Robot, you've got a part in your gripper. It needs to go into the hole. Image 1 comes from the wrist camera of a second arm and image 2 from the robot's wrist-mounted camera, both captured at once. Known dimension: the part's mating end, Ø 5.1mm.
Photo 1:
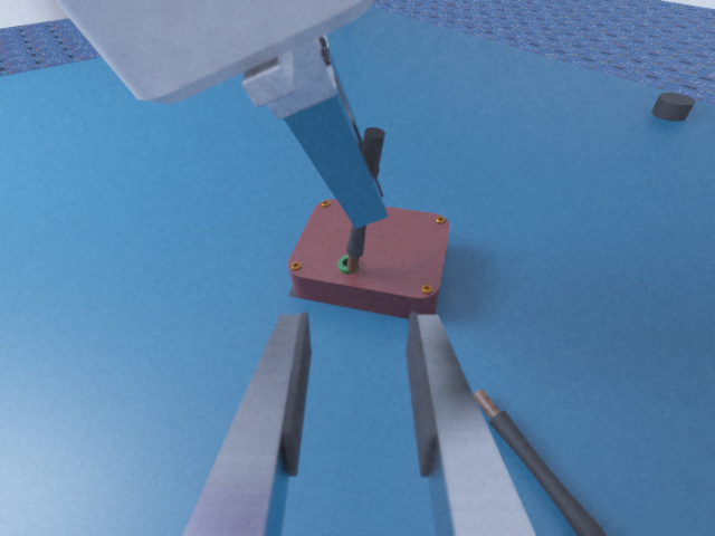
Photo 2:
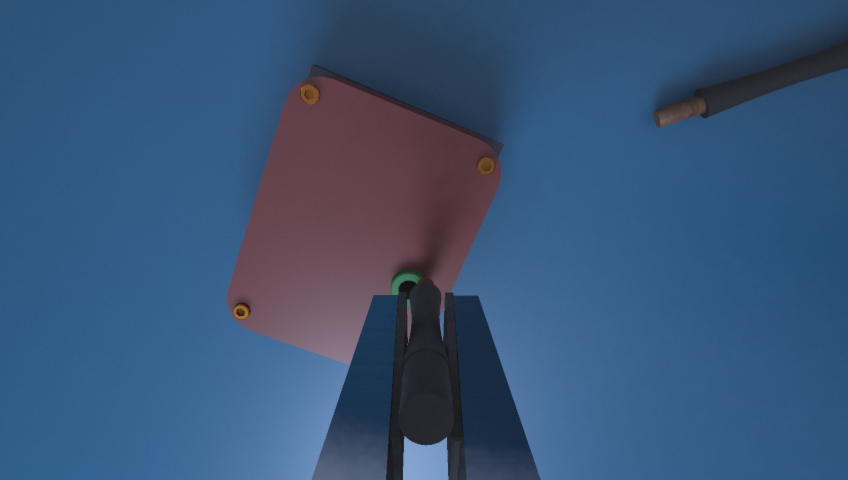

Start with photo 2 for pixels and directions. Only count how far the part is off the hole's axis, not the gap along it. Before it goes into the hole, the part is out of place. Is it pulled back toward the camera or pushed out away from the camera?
Pulled back
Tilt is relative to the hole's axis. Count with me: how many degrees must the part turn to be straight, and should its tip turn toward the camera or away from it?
9 degrees, toward the camera.
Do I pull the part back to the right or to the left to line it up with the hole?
left
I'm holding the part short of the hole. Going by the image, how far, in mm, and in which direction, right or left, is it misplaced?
4.5 mm, right
